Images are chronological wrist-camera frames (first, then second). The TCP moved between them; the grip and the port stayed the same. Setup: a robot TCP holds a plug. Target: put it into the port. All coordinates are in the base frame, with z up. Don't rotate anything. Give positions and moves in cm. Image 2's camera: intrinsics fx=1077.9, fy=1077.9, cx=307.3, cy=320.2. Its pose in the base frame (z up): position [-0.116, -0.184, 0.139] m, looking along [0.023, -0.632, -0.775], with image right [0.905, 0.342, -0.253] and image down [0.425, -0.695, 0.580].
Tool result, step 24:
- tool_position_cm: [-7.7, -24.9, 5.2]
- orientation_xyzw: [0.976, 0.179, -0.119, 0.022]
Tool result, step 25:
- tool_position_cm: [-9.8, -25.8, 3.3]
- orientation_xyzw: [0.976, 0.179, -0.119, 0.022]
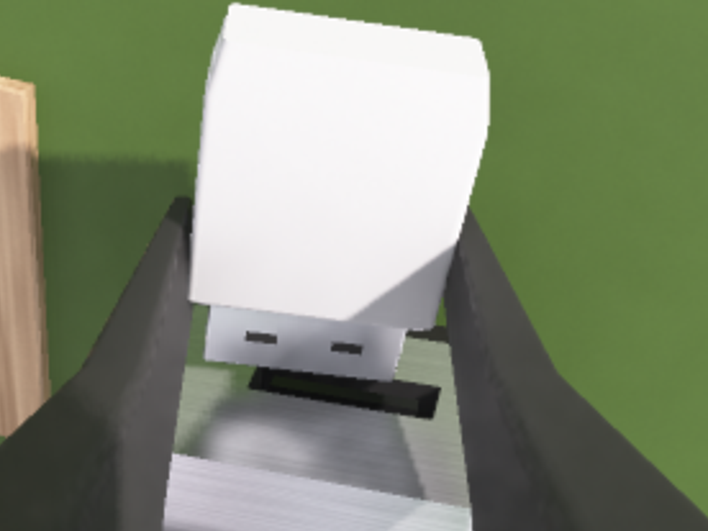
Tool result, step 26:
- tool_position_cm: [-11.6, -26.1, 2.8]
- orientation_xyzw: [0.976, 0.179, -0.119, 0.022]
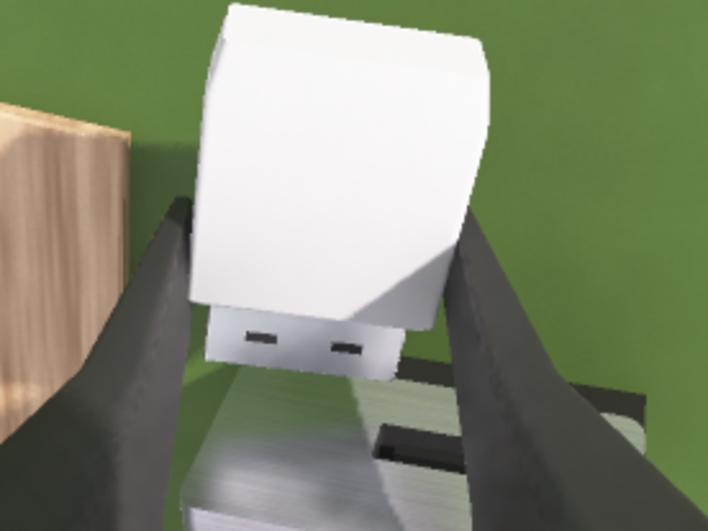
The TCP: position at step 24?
[-7.7, -24.9, 5.2]

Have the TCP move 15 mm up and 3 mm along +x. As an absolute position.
[-11.3, -26.1, 4.3]
